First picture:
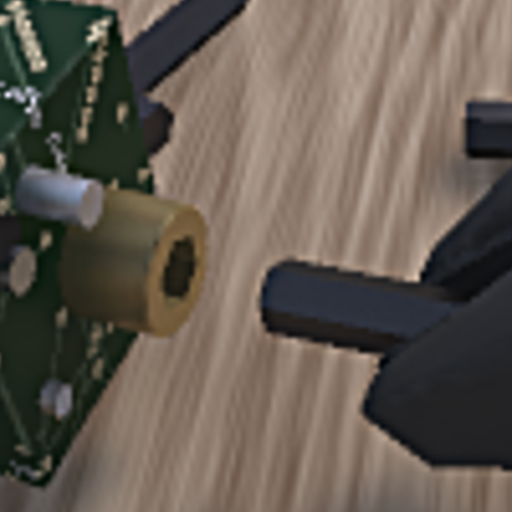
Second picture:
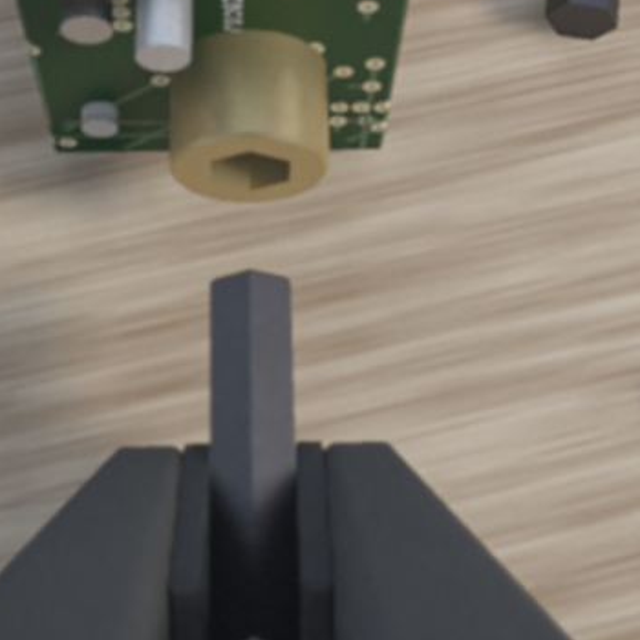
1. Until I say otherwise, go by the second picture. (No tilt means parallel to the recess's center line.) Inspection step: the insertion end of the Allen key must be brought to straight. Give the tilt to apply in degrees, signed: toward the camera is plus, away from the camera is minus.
3°
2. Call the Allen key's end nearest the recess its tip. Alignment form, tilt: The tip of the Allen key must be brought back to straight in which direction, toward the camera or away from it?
The tip must be brought back 3° toward the camera.
